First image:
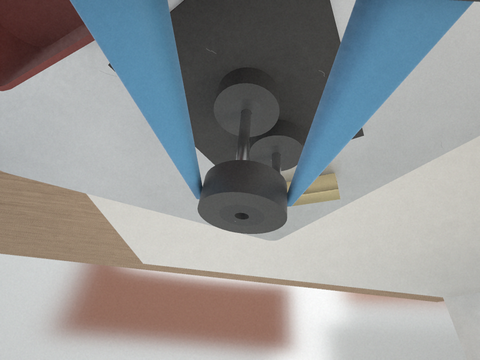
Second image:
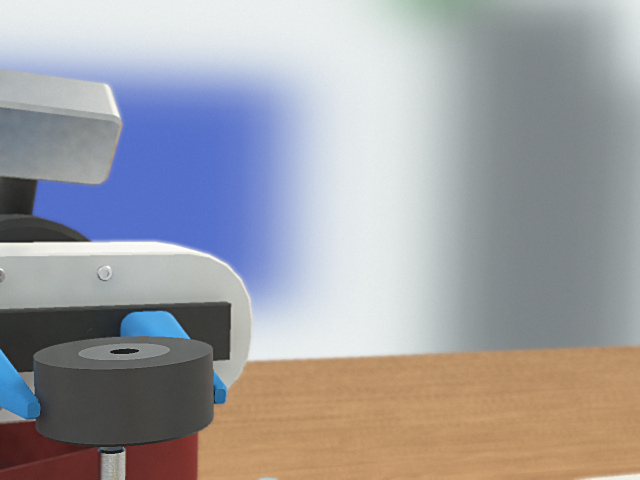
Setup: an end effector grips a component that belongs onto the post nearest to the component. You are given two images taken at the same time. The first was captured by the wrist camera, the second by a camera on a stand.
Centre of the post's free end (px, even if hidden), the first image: (240, 173)
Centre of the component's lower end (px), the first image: (245, 185)
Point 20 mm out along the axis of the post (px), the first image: (237, 206)
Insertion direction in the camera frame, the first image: [0.08, -0.82, 0.57]
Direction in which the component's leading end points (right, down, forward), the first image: [0.11, -0.81, 0.57]
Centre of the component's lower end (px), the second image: (126, 423)
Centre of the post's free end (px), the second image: (111, 447)
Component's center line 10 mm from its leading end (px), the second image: (125, 382)
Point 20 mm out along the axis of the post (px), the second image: (112, 366)
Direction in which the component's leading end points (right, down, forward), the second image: [0.01, 1.00, 0.08]
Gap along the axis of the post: 6.2 mm
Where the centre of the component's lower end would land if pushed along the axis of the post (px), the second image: (125, 448)
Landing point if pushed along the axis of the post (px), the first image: (246, 175)
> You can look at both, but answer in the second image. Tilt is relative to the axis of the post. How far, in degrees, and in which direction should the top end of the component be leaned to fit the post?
2° to the right
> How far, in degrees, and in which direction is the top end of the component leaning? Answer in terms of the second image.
2° to the left
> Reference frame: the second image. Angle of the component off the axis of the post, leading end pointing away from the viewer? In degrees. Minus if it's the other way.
0
